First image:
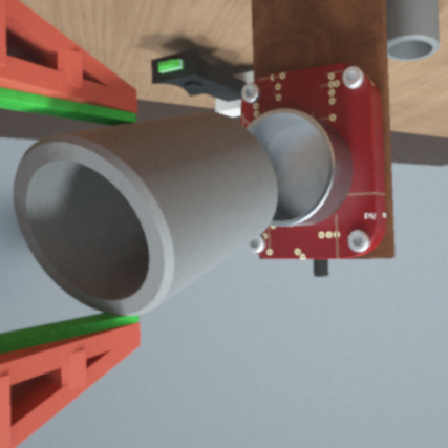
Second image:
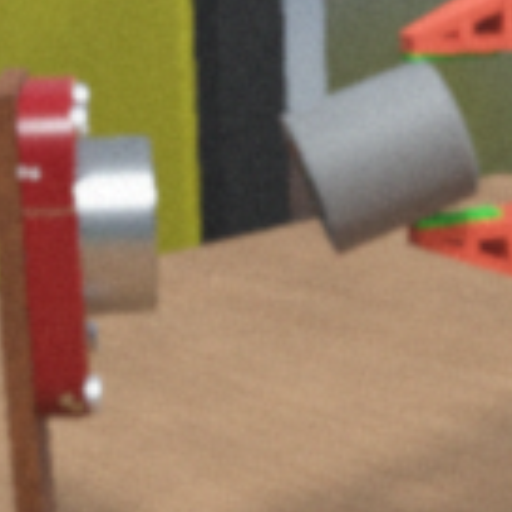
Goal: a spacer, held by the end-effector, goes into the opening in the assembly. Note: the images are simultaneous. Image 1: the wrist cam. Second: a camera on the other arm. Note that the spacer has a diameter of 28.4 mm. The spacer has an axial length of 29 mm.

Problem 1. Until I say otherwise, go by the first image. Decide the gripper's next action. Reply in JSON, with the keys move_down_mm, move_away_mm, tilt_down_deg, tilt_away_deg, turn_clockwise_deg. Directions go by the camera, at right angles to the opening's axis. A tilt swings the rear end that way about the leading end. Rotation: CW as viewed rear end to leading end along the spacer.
{"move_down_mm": -5.7, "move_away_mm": 4.7, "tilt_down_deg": -19, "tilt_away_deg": 4, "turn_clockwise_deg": 0}
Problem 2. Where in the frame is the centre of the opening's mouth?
(280, 167)
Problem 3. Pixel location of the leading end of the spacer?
(216, 181)
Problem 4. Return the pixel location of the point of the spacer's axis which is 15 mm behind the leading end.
(161, 204)
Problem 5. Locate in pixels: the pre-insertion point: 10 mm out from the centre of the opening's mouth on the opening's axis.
(258, 163)
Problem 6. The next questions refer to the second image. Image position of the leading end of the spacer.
(309, 185)
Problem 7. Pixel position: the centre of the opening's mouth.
(152, 224)
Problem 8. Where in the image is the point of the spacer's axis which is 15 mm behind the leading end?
(382, 155)
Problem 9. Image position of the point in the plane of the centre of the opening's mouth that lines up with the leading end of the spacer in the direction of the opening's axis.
(151, 194)
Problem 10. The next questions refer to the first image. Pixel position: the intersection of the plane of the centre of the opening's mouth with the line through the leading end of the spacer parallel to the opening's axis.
(291, 189)
